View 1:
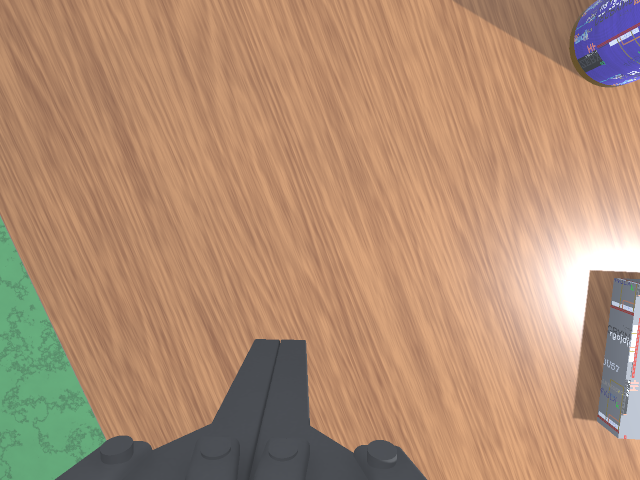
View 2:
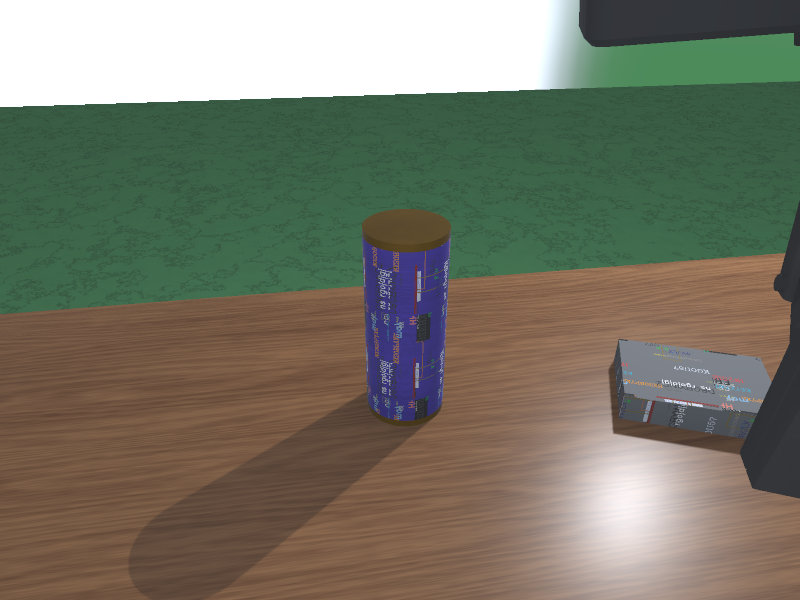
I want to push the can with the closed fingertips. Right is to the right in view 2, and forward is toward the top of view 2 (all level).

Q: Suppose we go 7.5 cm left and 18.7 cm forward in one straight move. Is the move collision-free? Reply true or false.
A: true
